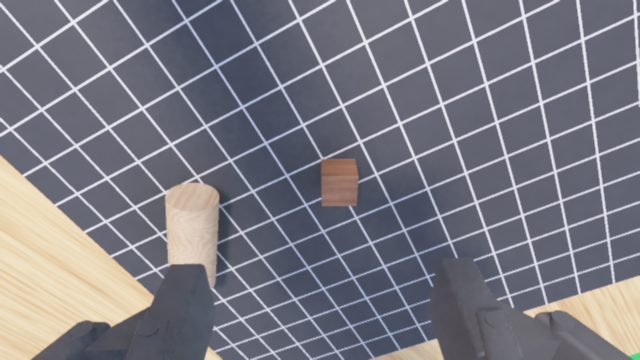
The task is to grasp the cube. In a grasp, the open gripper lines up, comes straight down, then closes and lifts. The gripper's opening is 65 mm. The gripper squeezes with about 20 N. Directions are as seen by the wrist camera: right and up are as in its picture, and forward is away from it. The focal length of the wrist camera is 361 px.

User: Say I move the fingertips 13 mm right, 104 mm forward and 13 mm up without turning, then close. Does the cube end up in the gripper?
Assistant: No

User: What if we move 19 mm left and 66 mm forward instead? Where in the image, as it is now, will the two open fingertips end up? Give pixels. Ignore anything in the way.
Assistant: [213, 248] and [349, 245]

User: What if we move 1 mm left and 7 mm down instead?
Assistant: [208, 313] and [428, 309]

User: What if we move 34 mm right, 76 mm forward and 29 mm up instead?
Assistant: [323, 188] and [451, 185]

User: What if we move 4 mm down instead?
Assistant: [211, 303] and [432, 298]

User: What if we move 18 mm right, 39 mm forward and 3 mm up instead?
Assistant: [285, 254] and [446, 250]

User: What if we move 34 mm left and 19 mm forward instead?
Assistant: [129, 274] and [316, 270]

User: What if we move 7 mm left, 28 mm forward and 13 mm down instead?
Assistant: [216, 301] and [391, 297]
